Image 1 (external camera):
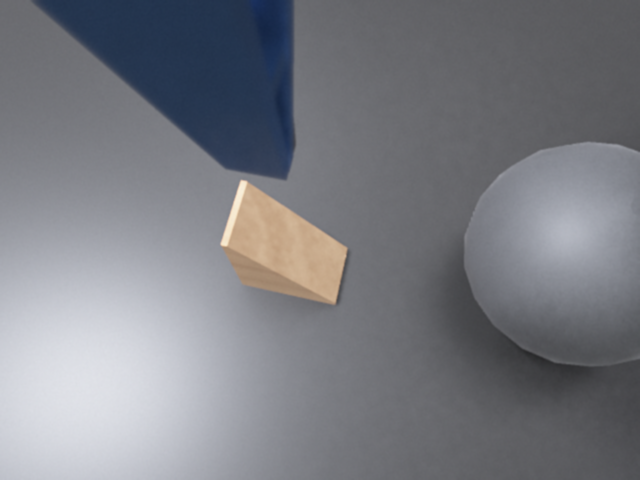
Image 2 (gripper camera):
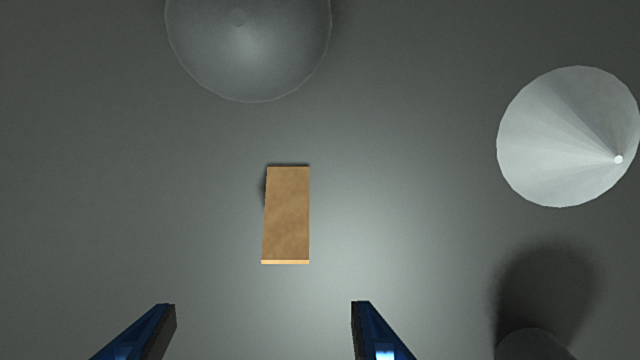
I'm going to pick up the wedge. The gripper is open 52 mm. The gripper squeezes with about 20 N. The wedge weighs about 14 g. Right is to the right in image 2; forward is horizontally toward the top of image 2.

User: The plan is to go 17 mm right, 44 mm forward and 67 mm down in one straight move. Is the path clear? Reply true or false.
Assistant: true
